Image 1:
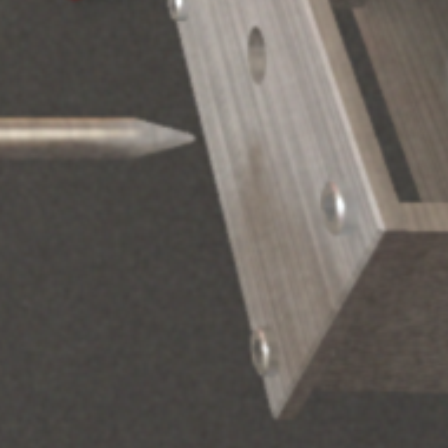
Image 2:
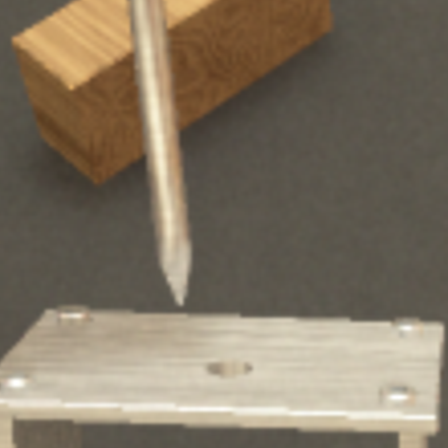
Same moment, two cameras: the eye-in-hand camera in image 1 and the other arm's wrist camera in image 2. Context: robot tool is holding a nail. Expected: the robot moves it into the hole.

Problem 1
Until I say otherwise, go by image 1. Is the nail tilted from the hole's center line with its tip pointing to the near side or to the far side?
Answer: far side

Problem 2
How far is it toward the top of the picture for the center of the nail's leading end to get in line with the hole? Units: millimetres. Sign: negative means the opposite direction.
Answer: 9.4

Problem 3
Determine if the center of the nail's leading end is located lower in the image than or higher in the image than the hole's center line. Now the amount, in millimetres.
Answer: 9.4 mm lower
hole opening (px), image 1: (256, 55)
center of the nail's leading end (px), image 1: (193, 138)
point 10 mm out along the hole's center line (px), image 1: (167, 56)
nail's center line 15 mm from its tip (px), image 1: (62, 138)
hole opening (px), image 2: (228, 368)
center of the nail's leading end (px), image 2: (180, 303)
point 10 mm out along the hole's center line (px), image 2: (227, 299)
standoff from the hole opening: 7.5 mm
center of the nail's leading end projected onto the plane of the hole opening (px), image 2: (182, 353)
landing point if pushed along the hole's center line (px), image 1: (260, 138)

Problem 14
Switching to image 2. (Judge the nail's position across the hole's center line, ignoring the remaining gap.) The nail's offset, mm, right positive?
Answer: -6.5 mm

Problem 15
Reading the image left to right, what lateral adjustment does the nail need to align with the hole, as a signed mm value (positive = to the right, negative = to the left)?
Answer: +6.5 mm
